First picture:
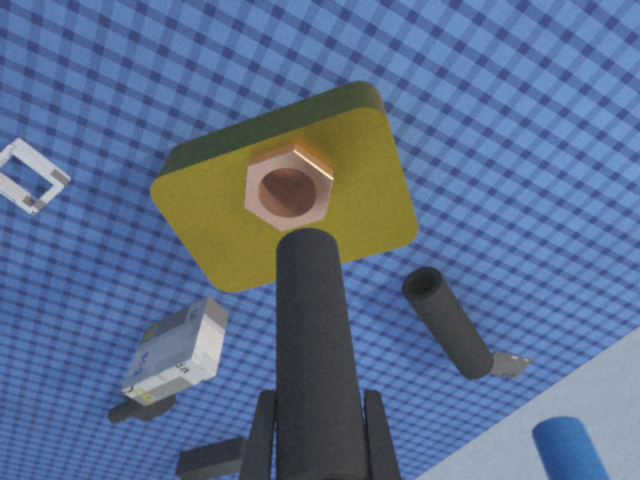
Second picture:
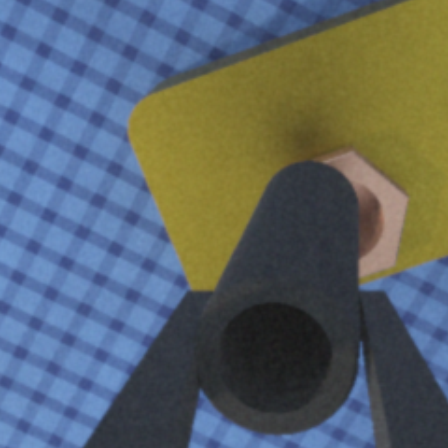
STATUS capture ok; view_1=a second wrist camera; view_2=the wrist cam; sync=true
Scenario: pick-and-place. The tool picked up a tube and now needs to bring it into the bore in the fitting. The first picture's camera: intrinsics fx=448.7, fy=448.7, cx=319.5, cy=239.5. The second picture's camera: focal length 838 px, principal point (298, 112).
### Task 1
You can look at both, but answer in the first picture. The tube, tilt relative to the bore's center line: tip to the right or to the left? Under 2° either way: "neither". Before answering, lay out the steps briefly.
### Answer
Tip at (307, 251)
50 mm back along its center line: (314, 352)
If it were straight, that would be at (303, 347)
The difference has a component of 11.4 px to the right
At about 2.98 px/mm, that's 11.4 / 2.98 = 3.8 mm
Its tail end leans asin(3.8 / 50) = 4° that way, so its tip points to the left
So: left

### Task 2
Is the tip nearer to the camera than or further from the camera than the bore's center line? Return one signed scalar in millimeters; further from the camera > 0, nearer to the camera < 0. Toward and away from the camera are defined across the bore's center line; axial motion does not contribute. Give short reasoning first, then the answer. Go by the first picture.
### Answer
The first picture: tip at (307, 251), bore at (287, 193)
The second picture: tip at (309, 209), bore at (339, 221)
Let g be the gap along the axis, d the offset away from the first picture's camera, and s the offset to the right in the first picture
s ≈ 10.3 mm
In the first picture it looks 23.0 mm out along the axis: 0.54 g + 0.84 d - 0.04 s = 23.0
In the second picture it looks -4.4 mm out along the axis: 0.32 g - 0.92 d - 0.22 s = -4.4
Solving: g = 25.8 mm, d = 11.3 mm
So: +11.3

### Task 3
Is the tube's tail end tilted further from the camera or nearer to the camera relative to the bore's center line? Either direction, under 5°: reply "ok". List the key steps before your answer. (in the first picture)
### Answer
If it were straight, the tube would be seen about 40° from end-on
It's seen about 43° from end-on
Its tail end leans 43 - 40 = 3° further from the camera, so its tip points nearer to the camera
So: ok

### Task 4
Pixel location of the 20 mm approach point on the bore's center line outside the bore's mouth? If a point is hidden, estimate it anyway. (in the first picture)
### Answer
(284, 219)

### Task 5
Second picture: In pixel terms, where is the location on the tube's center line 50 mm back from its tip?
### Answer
(295, 269)

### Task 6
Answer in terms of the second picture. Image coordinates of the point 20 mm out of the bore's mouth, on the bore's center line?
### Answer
(343, 245)

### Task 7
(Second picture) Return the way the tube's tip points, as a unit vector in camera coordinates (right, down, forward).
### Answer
[0.07, -0.13, 0.99]

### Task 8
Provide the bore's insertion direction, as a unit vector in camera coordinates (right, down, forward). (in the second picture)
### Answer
[0.00, -0.19, 0.98]

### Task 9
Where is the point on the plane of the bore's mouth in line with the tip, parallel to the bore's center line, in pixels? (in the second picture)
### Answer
(308, 182)

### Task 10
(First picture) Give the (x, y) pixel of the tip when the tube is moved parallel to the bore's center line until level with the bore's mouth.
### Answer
(308, 216)
